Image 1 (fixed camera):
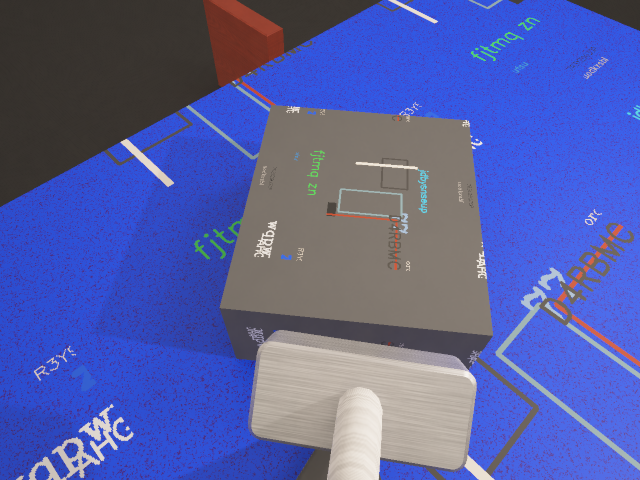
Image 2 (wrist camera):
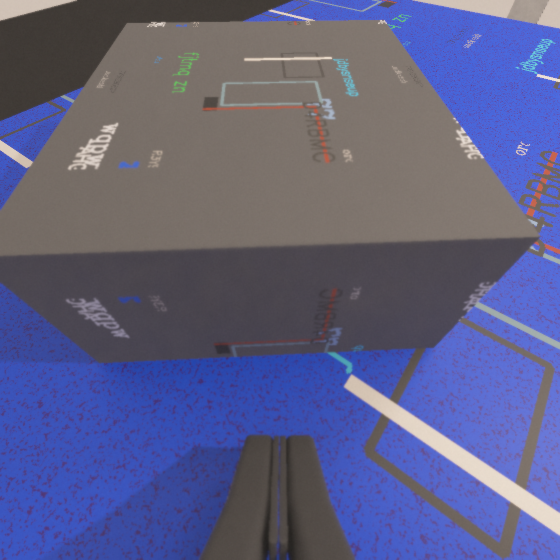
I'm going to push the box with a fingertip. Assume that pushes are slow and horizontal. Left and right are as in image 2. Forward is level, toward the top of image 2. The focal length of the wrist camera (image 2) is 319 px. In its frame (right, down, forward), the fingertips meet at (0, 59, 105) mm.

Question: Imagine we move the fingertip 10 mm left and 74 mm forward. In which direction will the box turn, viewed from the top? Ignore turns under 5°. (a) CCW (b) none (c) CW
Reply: b

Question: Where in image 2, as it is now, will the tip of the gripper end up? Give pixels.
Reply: (257, 277)

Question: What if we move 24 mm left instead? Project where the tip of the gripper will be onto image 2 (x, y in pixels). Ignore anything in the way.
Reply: (206, 457)

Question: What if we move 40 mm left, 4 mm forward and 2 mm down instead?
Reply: (163, 443)

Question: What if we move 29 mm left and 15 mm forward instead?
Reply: (199, 409)
